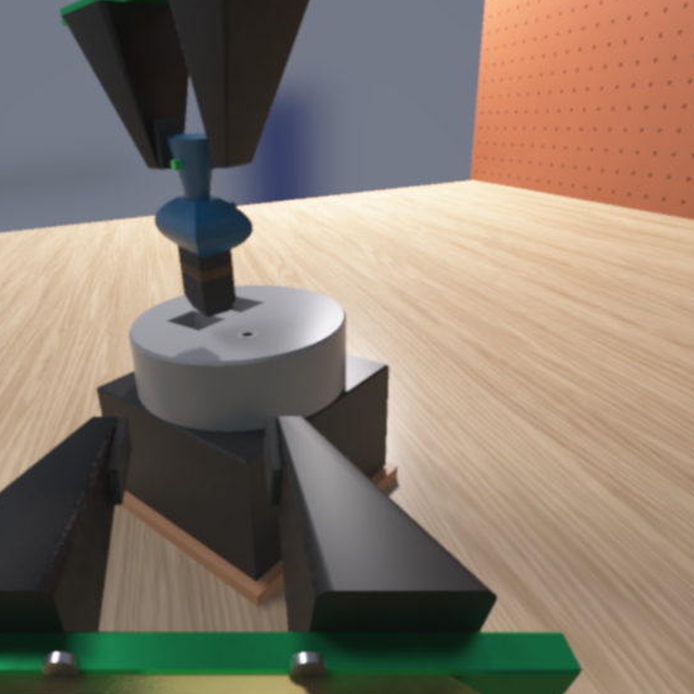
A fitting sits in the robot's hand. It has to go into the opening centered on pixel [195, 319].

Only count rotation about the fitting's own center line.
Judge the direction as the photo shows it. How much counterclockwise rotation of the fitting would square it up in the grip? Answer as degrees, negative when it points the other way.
17
